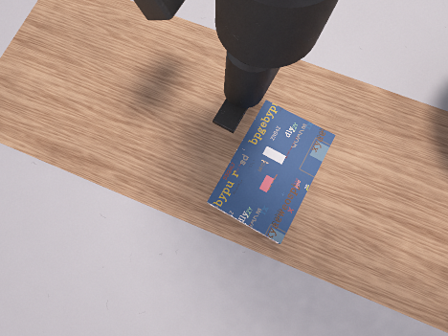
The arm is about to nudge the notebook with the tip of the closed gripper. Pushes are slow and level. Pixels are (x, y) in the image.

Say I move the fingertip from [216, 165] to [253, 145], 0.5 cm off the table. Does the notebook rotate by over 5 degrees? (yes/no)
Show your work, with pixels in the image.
In the image, it goes mostly right.
The center of mass is at [271, 168].
The push's line passes above the center of mass.
Pushing right, above the center of mass, turns it clockwise.
Answer: yes
